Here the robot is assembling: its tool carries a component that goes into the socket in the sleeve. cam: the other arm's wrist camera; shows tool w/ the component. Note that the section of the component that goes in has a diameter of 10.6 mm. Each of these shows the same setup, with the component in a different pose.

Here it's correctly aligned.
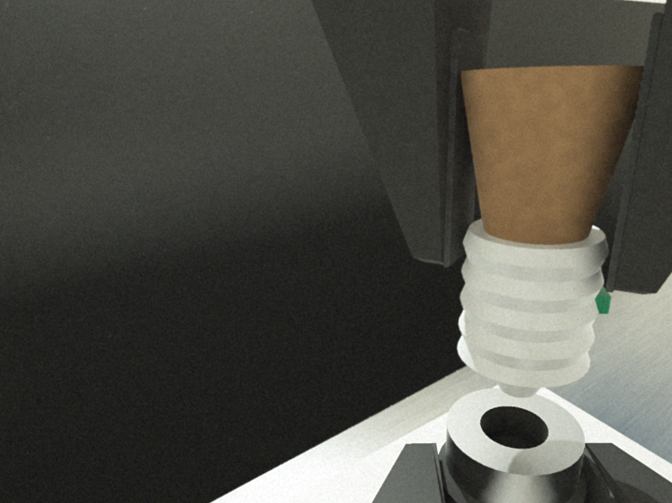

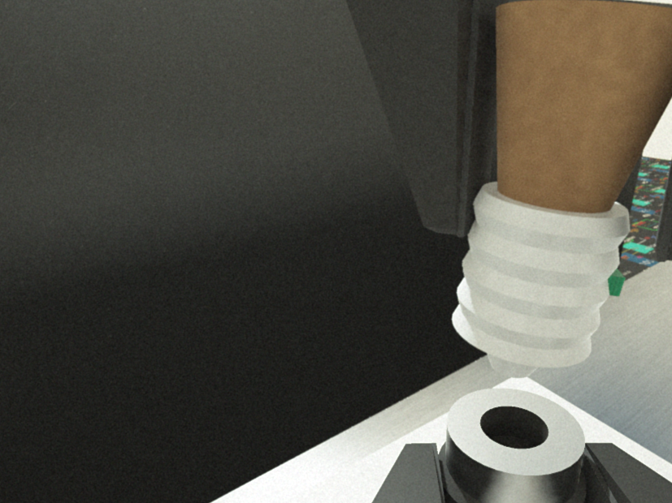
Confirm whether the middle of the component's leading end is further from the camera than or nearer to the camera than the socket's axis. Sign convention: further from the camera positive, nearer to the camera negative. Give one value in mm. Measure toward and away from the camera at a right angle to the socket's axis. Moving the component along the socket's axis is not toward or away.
-3.7
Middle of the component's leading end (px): [510, 366]

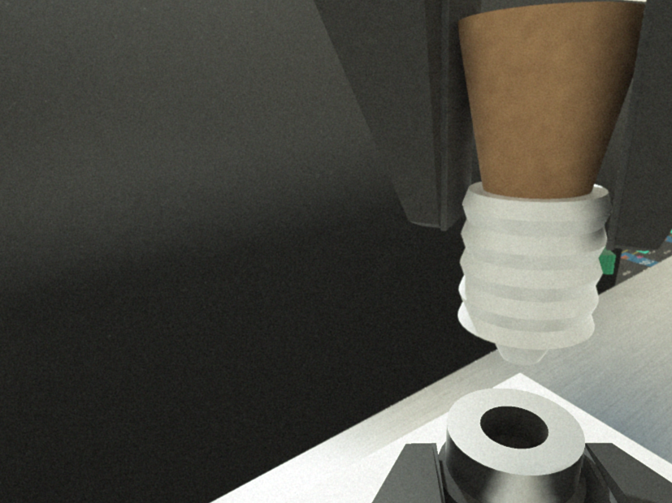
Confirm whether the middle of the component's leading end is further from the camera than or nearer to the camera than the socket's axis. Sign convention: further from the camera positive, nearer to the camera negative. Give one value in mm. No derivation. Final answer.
0.2
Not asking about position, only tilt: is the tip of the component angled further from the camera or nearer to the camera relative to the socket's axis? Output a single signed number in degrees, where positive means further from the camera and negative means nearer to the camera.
0
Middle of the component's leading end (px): [520, 355]
